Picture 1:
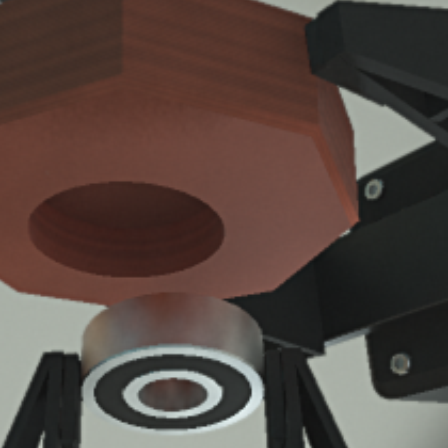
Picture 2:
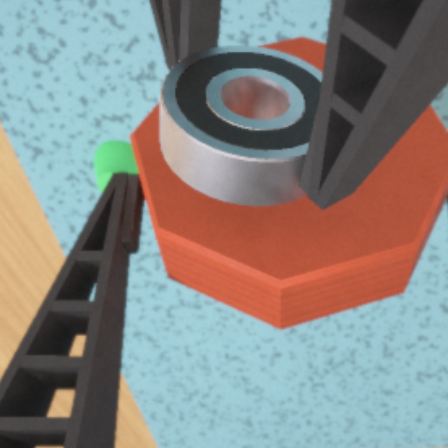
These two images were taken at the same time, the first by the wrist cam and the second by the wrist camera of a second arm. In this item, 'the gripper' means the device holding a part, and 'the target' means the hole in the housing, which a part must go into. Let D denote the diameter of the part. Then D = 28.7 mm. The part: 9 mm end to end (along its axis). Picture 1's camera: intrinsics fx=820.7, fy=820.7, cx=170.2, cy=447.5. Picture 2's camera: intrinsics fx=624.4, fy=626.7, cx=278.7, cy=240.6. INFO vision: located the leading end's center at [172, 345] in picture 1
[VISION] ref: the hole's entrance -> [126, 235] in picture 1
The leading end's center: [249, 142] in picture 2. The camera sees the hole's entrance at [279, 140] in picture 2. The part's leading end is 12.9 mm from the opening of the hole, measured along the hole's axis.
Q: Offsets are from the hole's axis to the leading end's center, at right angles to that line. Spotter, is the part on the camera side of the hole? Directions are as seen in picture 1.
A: No
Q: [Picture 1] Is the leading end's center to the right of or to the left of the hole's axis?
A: Right
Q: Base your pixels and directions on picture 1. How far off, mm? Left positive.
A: -7.1 mm
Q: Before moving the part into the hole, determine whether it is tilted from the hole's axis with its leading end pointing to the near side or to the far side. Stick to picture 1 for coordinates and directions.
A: Far side
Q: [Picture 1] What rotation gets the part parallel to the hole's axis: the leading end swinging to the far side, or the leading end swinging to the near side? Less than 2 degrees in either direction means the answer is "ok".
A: Near side
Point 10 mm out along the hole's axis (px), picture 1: [125, 297]
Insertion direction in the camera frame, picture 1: [0.00, -0.97, 0.23]
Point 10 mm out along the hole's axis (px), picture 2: [279, 100]
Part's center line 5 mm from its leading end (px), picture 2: [252, 118]
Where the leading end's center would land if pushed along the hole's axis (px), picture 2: [252, 192]
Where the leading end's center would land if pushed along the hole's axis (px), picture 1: [172, 270]
